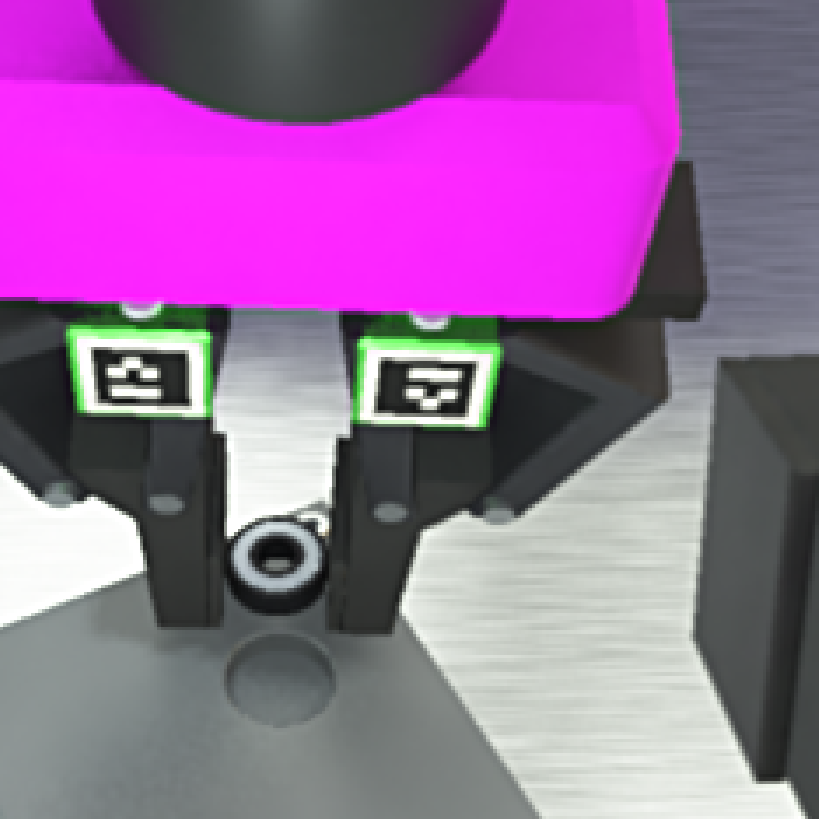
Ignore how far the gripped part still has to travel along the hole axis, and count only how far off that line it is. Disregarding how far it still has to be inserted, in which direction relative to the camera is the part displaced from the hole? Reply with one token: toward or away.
away
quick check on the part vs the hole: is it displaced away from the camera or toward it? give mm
away from the camera, 17 mm
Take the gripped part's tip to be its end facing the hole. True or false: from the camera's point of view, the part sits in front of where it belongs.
False
